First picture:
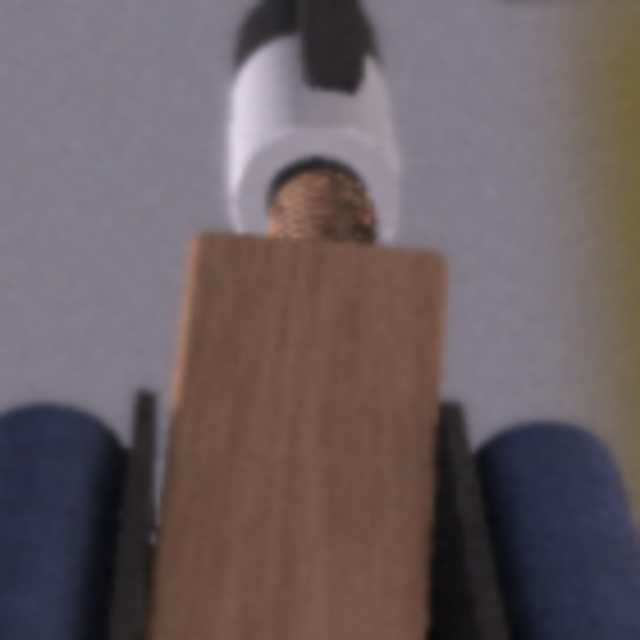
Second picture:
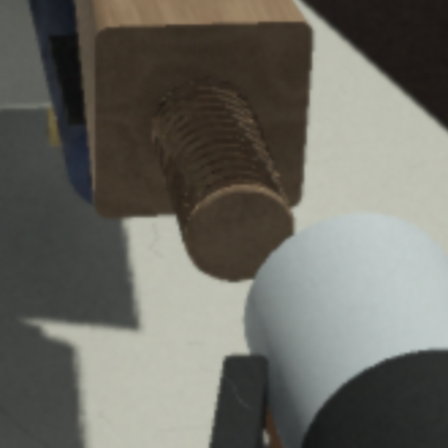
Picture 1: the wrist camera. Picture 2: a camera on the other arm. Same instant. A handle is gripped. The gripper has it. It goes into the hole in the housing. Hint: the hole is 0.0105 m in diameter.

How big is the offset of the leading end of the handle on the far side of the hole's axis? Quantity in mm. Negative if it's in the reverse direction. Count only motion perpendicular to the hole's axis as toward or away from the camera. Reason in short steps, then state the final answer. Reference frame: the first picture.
The first picture: tip at (324,216), hole at (316,201)
The second picture: tip at (240,236), hole at (350,309)
Let g be the gap along the axis, d the offset away from the first picture's camera, and s the offset to the right in the first picture
s ≈ 0.7 mm
In the first picture it looks 1.3 mm out along the axis: 0.52 g + 0.86 d = 1.3
In the second picture it looks 9.6 mm out along the axis: 0.53 g - 0.45 d - 0.72 s = 9.6
Solving: g = 13.4 mm, d = -6.6 mm
So: -6.6

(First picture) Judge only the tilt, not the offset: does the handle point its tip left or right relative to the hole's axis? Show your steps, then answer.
Tip at (324,216)
50 mm back along its center line: (286,630)
If it were straight, that would be at (357,637)
The difference has a component of 70.3 px left
At about 15.87 px/mm, that's 70.3 / 15.87 = 4.4 mm
Its back end leans asin(4.4 / 50) = 5° that way, so its tip points right
So: right

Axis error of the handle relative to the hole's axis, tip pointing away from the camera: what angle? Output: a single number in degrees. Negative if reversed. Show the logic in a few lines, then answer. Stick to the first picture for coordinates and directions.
If it were straight, the handle would be seen about 32° from end-on
It's seen about 31° from end-on
Its back end leans 32 - 31 = 1° closer to the camera, so its tip points farther from the camera
So: 1
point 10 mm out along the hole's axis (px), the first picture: (320,256)
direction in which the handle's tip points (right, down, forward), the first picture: [0.08, -0.37, 0.93]
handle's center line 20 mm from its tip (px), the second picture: (203,124)
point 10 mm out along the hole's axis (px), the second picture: (323,252)
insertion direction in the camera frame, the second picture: [0.22, 0.47, -0.85]
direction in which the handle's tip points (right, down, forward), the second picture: [0.22, 0.55, -0.81]
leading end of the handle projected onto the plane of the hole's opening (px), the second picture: (270,312)
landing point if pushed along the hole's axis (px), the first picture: (319,144)
